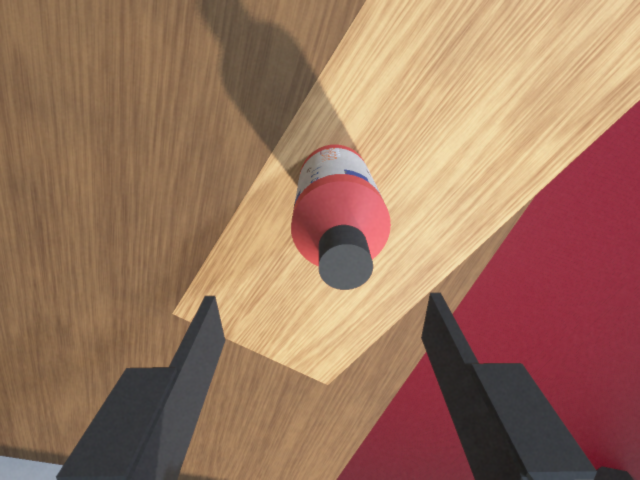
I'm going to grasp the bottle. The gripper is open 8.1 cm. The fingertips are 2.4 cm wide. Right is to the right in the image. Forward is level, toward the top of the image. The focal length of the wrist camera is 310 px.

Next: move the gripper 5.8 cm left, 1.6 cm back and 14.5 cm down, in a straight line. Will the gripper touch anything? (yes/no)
yes

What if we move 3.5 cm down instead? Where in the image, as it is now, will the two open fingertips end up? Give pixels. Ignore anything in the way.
(240, 268) and (403, 265)

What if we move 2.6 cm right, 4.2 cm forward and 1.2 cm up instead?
(274, 240) and (544, 236)

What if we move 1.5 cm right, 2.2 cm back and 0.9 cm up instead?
(260, 373) and (460, 371)

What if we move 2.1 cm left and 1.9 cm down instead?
(185, 288) and (365, 286)
